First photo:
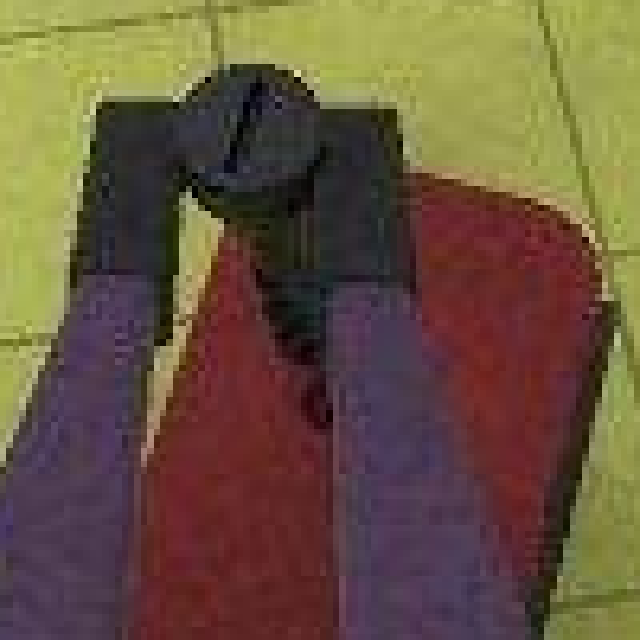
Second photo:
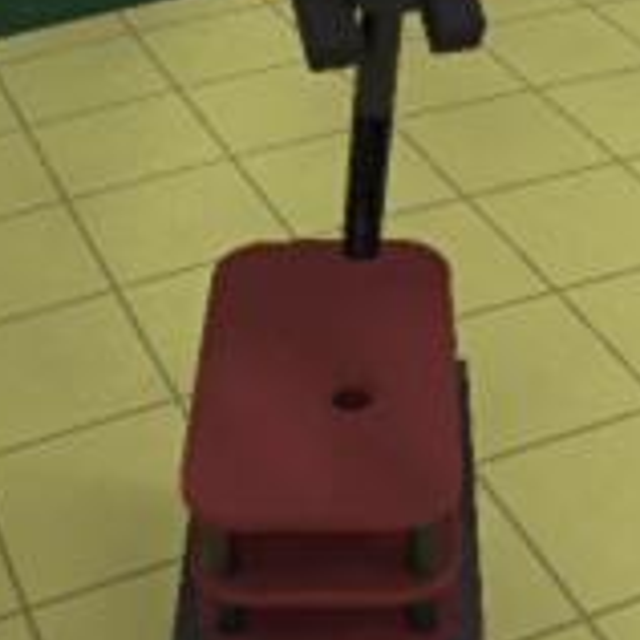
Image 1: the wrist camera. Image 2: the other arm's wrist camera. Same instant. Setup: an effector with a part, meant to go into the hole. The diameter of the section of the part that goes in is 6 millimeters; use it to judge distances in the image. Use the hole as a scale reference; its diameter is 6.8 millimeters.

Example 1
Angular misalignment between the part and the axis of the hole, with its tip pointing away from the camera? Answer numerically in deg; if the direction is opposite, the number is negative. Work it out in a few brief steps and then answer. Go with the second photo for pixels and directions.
Tip at (360, 253)
30 mm back along its center line: (377, 65)
If it were straight, that would be at (355, 71)
The difference has a component of 6.1 px farther from the camera
At about 3.2 px/mm, that's 6.1 / 3.2 = 1.9 mm
Its tail end leans asin(1.9 / 30) = 4° that way, so its tip points closer to the camera
=> -4
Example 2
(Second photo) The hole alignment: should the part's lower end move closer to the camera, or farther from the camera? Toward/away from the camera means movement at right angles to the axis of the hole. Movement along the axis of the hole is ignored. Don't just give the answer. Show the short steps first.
The second photo: tip at (360, 253), hole at (350, 391)
The first photo: tip at (307, 340), hole at (332, 398)
Let g be the gap along the axis, d the offset away from the second photo's camera, and s the offset to the right in the second photo
s ≈ 2.1 mm
In the second photo it looks 20.2 mm out along the axis: 0.78 g + 0.62 d = 20.2
In the first photo it looks 5.3 mm out along the axis: 0.36 g - 0.92 d + 0.15 s = 5.3
Solving: g = 23.0 mm, d = 3.6 mm
=> closer
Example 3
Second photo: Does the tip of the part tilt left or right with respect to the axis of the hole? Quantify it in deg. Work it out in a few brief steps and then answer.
Tip at (360, 253)
30 mm back along its center line: (377, 65)
If it were straight, that would be at (355, 71)
The difference has a component of 21.9 px right
At about 7.38 px/mm, that's 21.9 / 7.38 = 3.0 mm
Its tail end leans asin(3.0 / 30) = 6° that way, so its tip points left
=> 6 degrees left
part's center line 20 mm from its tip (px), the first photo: (284, 258)
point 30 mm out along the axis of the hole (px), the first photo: (339, 280)
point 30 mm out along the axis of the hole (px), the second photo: (344, 227)
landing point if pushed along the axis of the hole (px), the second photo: (363, 376)
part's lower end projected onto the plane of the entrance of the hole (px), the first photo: (304, 425)
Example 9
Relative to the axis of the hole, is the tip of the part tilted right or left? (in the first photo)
right
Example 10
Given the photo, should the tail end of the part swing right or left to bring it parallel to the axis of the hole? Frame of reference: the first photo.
right
